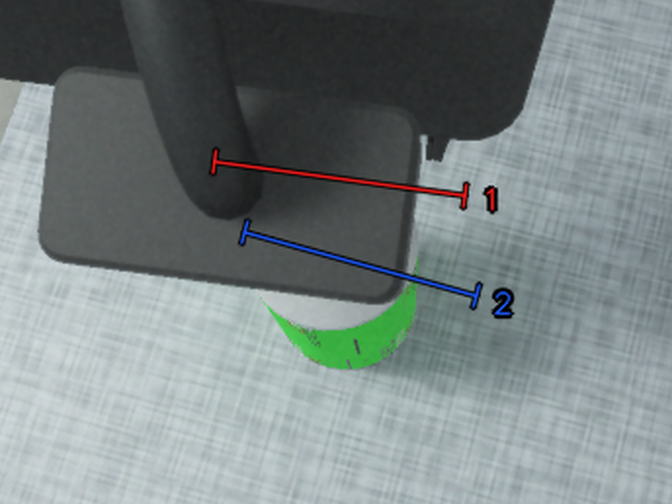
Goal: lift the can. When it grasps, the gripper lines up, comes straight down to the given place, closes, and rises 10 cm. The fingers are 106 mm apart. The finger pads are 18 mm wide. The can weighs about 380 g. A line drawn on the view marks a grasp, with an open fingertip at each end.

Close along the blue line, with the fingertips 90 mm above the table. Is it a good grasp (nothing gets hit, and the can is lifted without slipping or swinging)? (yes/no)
yes
